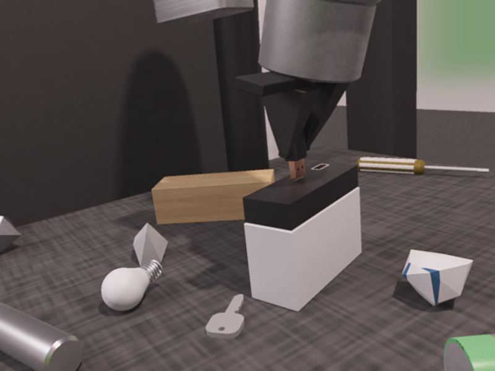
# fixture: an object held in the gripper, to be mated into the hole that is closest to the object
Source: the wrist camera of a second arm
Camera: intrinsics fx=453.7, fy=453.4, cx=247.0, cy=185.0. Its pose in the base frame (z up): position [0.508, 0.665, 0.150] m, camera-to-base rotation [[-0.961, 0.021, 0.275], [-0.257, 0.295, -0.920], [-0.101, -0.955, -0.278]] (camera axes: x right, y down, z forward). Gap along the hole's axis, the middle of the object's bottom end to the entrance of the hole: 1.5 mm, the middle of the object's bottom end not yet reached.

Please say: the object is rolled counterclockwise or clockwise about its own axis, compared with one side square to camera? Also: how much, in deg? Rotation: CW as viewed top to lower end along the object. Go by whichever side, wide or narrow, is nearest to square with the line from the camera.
clockwise, 34°

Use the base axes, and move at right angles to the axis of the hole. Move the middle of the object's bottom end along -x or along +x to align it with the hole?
+x

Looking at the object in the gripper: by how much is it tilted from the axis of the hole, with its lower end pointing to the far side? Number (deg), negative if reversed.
-2

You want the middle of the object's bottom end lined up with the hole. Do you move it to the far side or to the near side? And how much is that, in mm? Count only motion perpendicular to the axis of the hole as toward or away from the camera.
Can't tell exactly from this view: probably between 4.0 mm to the near side and 7.0 mm to the far side. A closer look or another angle would help.

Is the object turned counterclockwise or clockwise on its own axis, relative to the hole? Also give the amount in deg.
clockwise, 1°

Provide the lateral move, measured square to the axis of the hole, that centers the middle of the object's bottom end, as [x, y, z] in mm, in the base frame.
[1.0, -0.4, 0.0]

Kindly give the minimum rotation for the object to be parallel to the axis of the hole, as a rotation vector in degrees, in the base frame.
[-1, -3, 0]

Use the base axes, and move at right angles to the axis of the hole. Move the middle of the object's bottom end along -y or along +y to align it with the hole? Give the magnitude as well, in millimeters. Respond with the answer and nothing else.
-y, 0.4 mm

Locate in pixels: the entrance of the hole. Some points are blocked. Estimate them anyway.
(297, 178)

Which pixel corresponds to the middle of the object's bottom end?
(298, 176)

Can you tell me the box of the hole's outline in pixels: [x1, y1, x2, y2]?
[289, 175, 305, 181]

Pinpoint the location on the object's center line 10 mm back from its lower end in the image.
(296, 161)

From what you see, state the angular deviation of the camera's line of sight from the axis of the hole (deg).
74°

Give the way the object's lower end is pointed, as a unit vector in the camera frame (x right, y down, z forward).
[0.15, 0.96, 0.24]

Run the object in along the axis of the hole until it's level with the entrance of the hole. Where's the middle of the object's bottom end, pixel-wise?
(298, 178)

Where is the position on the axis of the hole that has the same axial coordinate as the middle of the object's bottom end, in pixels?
(297, 176)

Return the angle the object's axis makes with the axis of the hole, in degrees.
4°
